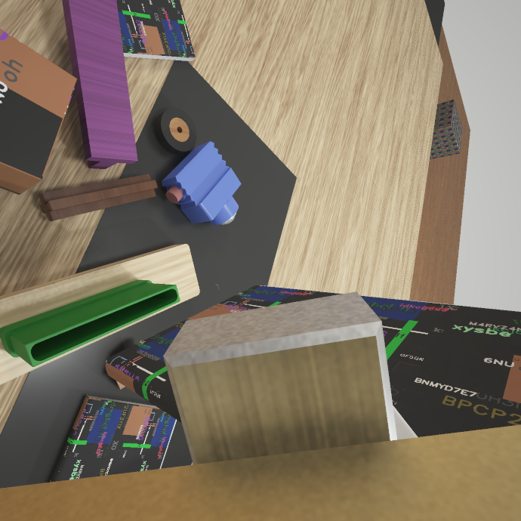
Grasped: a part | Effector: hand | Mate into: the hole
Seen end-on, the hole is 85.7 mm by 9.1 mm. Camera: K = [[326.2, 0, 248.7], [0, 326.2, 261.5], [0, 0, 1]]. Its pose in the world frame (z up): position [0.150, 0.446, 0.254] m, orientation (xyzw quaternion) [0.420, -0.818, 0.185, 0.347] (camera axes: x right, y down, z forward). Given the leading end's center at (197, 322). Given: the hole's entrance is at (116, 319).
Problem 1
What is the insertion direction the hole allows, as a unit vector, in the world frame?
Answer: [0.00, 0.00, -1.00]
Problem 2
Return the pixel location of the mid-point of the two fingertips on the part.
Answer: (295, 346)
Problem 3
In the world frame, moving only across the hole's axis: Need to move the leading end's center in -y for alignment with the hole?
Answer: no
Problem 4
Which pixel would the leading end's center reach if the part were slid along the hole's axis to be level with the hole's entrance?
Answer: (129, 309)
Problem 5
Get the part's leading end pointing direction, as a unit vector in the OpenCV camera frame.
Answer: [-0.71, -0.02, 0.70]
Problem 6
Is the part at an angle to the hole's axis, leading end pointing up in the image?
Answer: yes
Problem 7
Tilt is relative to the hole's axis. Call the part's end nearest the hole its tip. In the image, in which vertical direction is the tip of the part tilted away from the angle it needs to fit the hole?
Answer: Up
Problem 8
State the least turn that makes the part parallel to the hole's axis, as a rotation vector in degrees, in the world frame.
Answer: [2, 1, 0]
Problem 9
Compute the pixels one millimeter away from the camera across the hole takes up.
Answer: 1.7
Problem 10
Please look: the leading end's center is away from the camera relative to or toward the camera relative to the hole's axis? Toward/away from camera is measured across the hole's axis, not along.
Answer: away
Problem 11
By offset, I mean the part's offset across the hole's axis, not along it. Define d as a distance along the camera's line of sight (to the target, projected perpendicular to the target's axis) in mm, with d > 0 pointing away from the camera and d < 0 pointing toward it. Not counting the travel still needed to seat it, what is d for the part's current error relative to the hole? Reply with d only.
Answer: 6.0
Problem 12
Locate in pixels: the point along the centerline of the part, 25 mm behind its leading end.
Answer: (235, 332)
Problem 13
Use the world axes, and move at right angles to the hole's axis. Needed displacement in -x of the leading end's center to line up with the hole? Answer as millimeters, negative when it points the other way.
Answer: -0.7
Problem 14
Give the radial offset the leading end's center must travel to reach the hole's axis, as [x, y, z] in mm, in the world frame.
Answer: [0.7, 9.3, 0.0]
